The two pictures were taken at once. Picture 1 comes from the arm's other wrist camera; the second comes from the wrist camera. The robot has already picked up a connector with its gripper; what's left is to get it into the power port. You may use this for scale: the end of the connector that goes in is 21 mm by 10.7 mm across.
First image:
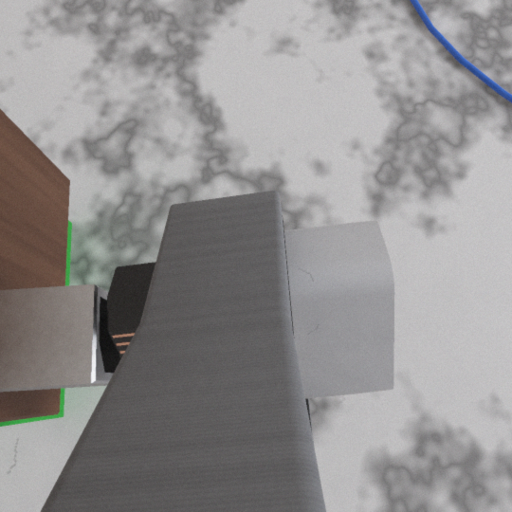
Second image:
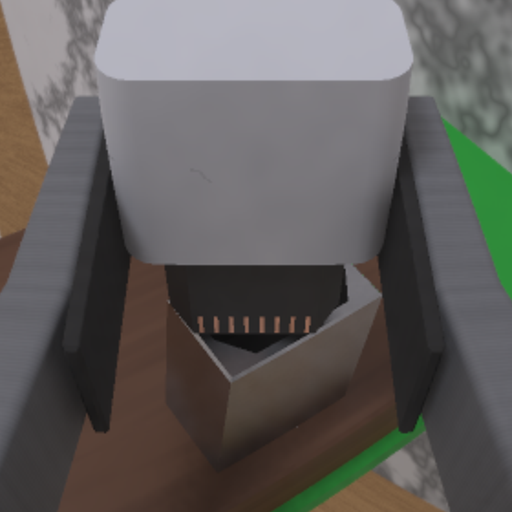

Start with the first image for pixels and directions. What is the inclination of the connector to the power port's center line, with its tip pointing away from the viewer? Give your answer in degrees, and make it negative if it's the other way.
5

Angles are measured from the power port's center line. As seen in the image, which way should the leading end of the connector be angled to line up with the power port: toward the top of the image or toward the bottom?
top

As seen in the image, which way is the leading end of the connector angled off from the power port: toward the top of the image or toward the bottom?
bottom

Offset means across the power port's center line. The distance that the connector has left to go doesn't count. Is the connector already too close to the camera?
Yes

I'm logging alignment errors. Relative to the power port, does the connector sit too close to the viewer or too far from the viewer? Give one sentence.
It sits too close to the viewer.

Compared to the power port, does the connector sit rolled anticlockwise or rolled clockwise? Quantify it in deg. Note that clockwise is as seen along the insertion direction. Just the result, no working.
Clockwise, 36°
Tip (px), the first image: (128, 336)
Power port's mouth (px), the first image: (118, 339)
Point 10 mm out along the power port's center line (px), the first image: (177, 335)
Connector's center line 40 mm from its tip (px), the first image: (378, 308)
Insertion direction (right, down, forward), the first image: [-1.00, 0.07, 0.03]
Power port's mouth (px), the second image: (277, 297)
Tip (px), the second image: (254, 299)
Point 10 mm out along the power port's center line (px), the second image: (287, 249)
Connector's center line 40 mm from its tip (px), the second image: (253, 40)
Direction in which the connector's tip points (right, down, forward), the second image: [0.00, 0.79, 0.61]
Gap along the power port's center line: 2.8 mm
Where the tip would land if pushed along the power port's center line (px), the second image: (252, 311)
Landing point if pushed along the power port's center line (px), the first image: (111, 337)

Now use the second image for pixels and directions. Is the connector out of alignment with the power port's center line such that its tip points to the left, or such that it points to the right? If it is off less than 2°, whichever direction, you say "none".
Right

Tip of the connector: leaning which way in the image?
Right

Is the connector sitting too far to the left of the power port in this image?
Yes

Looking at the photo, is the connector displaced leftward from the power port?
Yes
